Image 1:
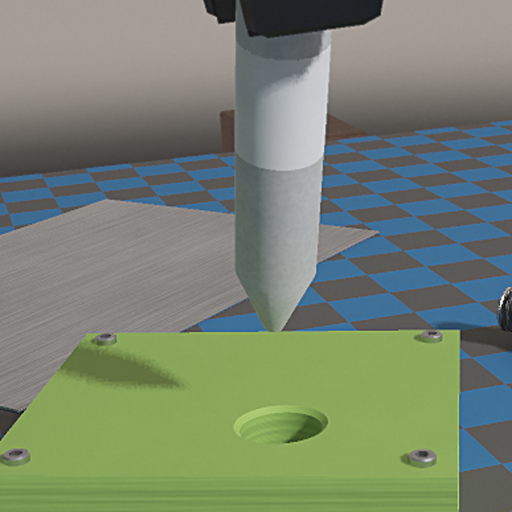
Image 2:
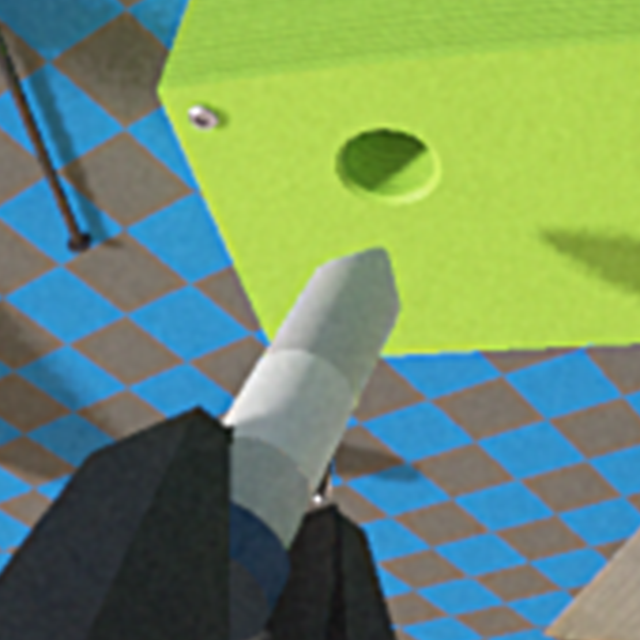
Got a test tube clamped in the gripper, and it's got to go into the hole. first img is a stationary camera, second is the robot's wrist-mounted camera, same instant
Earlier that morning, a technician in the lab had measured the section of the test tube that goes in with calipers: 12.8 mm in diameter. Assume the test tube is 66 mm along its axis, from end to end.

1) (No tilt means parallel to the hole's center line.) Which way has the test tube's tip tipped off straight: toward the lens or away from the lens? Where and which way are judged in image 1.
Away from the lens, by 19°.
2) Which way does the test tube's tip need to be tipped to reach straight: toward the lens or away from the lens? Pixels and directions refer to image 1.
Toward the lens, by 19°.
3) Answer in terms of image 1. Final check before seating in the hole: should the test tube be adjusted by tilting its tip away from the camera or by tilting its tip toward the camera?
It should be adjusted by tilting its tip 19° toward the camera.
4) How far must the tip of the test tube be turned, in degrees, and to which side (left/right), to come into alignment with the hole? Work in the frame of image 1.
5 degrees, right
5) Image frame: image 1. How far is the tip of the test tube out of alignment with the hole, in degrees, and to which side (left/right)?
5 degrees, left
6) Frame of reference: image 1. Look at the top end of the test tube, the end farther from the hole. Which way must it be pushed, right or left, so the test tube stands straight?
Left
